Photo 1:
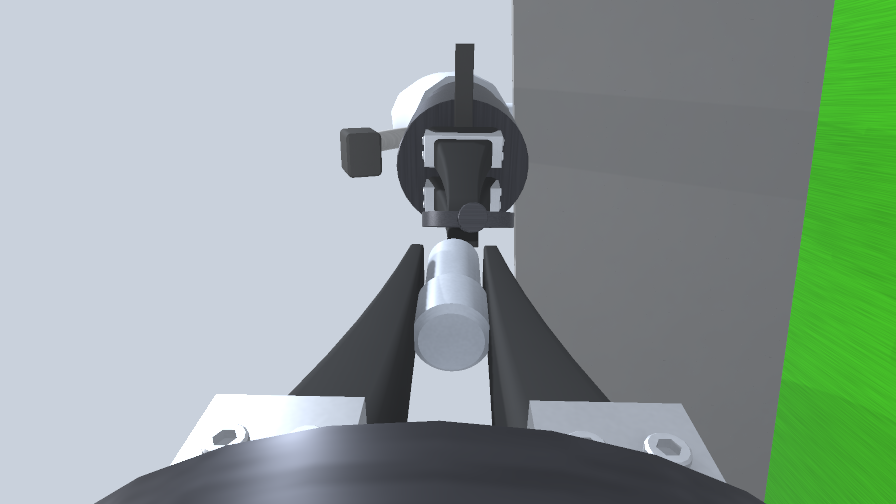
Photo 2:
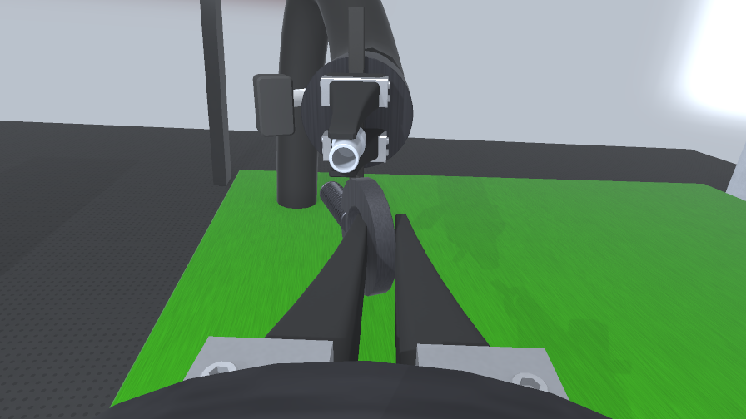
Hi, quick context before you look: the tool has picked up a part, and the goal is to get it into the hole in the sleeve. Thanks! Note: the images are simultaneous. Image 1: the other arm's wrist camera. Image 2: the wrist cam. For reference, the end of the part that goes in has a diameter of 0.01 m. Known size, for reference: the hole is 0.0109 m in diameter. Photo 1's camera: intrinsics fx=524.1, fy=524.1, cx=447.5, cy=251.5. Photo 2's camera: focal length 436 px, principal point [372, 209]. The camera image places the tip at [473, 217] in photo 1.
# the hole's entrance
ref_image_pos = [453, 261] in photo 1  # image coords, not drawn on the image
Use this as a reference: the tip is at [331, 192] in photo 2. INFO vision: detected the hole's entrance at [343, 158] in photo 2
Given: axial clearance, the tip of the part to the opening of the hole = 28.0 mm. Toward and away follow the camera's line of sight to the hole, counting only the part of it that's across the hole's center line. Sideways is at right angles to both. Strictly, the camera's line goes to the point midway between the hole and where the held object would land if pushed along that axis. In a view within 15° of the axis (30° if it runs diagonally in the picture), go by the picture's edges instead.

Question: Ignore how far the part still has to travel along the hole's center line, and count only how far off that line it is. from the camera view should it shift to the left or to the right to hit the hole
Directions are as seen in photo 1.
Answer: to the left
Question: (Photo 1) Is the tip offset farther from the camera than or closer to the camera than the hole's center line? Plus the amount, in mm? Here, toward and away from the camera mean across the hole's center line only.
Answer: 2.3 mm closer
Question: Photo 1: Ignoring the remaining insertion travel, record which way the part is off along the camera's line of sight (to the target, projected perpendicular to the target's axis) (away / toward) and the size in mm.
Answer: Toward, 2.3 mm
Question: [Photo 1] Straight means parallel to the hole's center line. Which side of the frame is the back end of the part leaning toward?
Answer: Left
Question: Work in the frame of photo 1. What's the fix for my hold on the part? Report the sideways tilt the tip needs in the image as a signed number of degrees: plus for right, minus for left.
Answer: -2°
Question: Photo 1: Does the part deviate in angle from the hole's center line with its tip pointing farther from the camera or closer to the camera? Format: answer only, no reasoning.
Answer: closer
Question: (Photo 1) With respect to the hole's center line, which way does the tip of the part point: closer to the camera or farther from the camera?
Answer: closer
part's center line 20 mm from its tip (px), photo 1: [470, 218]
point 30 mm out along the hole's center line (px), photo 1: [454, 222]
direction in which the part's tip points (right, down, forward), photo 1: [0.00, 0.04, -1.00]
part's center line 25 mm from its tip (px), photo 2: [349, 214]
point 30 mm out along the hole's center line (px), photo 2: [336, 180]
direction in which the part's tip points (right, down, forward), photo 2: [-0.34, -0.36, 0.87]
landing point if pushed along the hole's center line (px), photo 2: [338, 170]
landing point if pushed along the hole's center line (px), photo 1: [475, 253]
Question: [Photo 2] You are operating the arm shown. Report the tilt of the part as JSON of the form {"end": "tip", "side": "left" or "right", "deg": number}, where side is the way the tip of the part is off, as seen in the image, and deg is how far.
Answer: {"end": "tip", "side": "left", "deg": 20}
